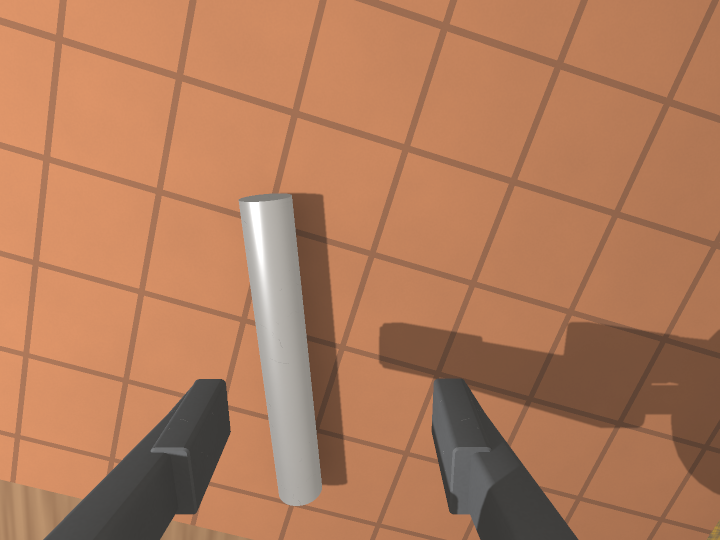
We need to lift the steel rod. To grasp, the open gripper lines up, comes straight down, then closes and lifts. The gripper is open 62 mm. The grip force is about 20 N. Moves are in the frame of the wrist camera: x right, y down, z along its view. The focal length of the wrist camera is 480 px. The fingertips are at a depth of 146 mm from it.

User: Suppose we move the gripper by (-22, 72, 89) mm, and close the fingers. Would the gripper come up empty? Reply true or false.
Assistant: true

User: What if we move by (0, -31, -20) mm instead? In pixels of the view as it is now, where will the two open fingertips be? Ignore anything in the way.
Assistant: (207, 312) and (444, 311)

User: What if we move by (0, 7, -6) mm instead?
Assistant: (223, 437) and (435, 437)

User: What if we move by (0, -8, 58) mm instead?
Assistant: (265, 349) and (411, 349)

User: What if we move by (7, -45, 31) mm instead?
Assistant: (271, 262) and (438, 261)
